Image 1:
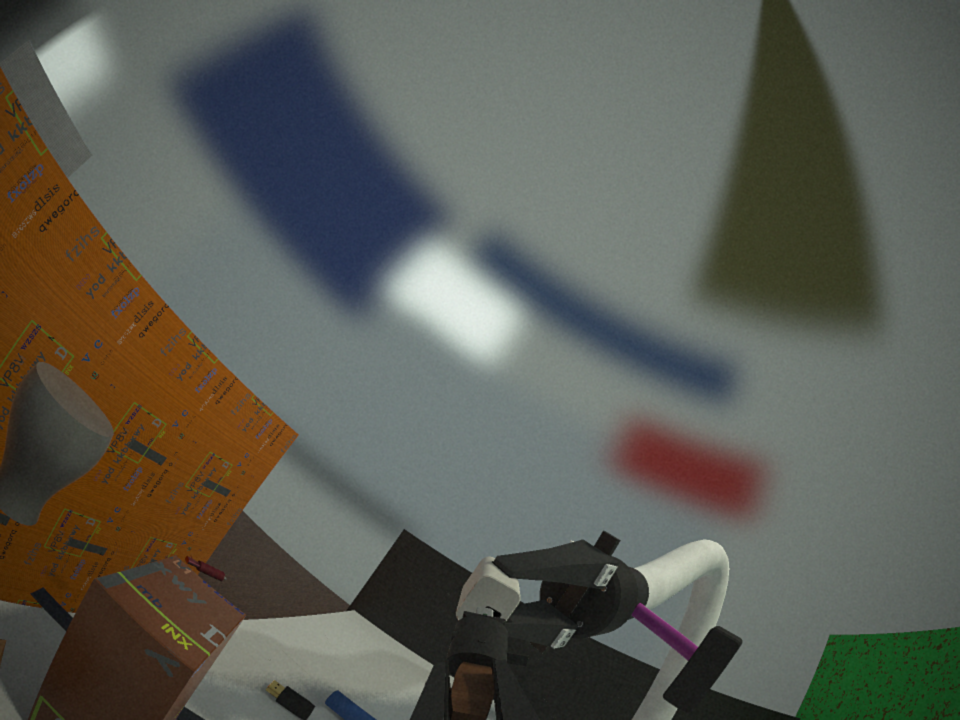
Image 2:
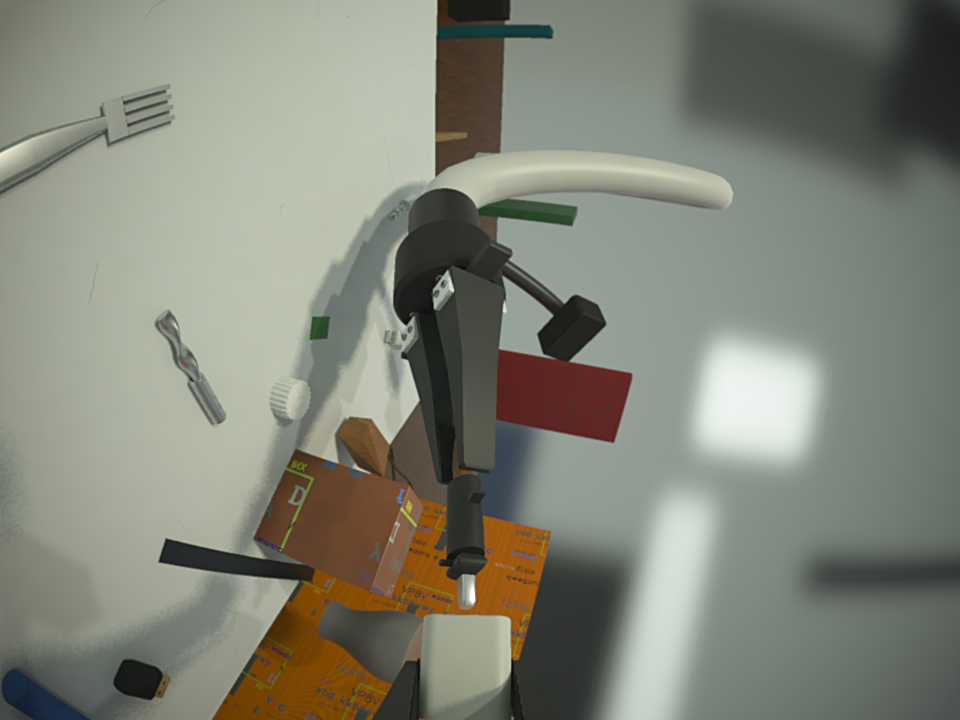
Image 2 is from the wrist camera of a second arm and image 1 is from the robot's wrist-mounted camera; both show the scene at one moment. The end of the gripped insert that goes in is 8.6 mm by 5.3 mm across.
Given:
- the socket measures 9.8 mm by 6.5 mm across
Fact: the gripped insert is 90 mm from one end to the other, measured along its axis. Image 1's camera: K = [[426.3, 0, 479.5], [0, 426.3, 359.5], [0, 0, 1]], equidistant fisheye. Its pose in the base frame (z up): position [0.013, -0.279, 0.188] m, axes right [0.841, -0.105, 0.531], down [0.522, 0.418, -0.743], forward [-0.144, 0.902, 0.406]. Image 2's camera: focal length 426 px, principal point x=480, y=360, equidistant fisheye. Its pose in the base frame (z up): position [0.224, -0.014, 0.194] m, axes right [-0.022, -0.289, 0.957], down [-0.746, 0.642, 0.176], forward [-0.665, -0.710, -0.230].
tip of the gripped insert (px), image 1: x=484, y=610
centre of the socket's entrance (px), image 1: x=491, y=614
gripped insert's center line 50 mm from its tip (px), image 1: x=477, y=660
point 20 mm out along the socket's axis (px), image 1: x=490, y=629
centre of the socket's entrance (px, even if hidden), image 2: x=460, y=619
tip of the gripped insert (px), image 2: x=466, y=607
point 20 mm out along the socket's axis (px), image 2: x=461, y=572
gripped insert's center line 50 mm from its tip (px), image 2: x=464, y=500
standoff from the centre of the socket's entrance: 7 mm
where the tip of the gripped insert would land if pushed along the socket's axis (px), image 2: x=466, y=623
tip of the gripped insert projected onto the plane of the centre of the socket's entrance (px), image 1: x=484, y=606
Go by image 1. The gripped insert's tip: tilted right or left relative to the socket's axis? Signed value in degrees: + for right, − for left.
1
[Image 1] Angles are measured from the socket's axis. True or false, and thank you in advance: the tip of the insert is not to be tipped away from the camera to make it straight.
False
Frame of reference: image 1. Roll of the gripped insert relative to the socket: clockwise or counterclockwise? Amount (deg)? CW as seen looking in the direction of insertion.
counterclockwise, 20°
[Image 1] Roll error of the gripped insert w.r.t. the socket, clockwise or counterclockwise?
counterclockwise
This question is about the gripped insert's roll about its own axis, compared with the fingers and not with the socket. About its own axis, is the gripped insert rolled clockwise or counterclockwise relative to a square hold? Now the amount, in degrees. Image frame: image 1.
clockwise, 14°
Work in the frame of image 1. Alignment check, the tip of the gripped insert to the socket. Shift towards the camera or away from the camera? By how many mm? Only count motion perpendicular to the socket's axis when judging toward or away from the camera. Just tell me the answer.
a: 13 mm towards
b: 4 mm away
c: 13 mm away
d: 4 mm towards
b
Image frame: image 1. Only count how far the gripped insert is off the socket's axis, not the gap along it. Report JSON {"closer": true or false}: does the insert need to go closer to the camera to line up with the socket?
{"closer": false}
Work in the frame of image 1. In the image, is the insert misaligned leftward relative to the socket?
Yes
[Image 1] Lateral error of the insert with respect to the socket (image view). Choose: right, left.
Left
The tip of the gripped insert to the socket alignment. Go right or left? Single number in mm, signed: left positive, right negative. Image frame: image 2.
2
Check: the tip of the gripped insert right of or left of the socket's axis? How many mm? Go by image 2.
right, 2 mm
